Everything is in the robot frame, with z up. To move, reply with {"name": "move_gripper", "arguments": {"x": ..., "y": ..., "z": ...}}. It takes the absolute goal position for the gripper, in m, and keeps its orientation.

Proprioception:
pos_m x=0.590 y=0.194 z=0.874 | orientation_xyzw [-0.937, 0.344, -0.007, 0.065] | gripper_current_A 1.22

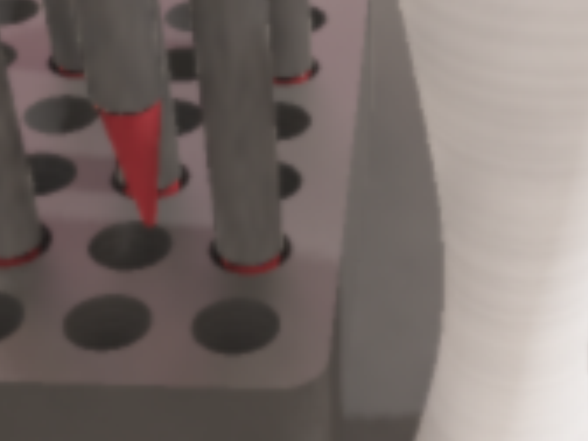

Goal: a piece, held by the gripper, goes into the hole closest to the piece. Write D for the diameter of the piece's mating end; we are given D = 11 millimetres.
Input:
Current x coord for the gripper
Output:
0.590 m

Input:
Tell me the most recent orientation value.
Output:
[-0.937, 0.344, -0.007, 0.065]

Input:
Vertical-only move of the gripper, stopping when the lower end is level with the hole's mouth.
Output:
{"name": "move_gripper", "arguments": {"x": 0.590, "y": 0.194, "z": 0.865}}

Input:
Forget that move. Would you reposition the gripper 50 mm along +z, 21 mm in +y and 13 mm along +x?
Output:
{"name": "move_gripper", "arguments": {"x": 0.603, "y": 0.215, "z": 0.924}}
